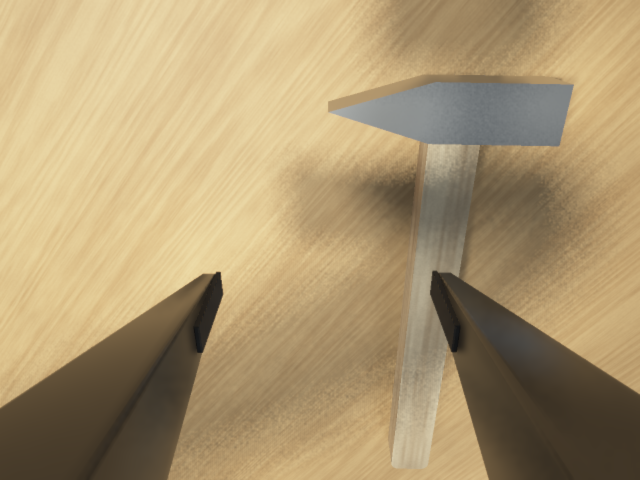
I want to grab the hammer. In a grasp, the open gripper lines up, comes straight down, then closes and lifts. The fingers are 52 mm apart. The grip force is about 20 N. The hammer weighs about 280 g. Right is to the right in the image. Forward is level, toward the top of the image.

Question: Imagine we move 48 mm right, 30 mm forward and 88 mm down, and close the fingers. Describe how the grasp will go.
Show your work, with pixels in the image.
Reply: Open fingertips: (382, 100) and (517, 99)
Their height above the table: 5 mm
Way in: a finger hits the hammer at (386, 99).
Answer: A finger hits the hammer on the way in.
